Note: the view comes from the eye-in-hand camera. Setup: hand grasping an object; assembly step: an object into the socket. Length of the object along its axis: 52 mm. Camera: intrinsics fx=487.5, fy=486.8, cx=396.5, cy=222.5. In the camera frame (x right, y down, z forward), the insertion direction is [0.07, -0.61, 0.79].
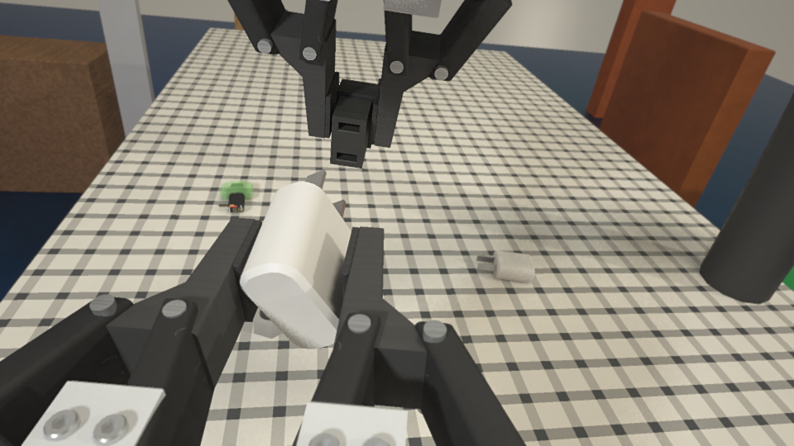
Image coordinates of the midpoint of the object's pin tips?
(327, 188)
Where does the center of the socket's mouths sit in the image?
(347, 143)
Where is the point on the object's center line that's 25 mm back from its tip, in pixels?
(313, 239)
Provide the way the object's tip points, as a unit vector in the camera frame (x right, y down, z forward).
[0.05, -0.64, 0.77]
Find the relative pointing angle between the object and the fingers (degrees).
3
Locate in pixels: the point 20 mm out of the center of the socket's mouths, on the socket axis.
(338, 171)
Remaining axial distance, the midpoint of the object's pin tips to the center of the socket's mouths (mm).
30.9 mm
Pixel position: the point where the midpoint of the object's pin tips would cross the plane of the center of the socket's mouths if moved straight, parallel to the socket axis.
(342, 143)
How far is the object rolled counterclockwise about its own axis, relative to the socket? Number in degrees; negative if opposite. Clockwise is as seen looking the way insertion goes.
+32
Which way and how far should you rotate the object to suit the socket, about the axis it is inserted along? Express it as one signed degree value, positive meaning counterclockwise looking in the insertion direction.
-32°
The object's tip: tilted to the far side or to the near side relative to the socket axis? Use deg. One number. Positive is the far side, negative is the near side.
-1
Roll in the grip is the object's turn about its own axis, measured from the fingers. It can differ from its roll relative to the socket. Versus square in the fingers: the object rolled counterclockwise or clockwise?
Counterclockwise
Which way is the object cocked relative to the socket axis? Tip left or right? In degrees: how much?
2° left
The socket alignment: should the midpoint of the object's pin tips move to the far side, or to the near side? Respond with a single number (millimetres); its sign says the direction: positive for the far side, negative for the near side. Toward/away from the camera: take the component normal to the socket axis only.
-0.7
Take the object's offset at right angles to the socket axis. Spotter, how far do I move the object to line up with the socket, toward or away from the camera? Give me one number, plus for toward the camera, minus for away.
+0.7 mm
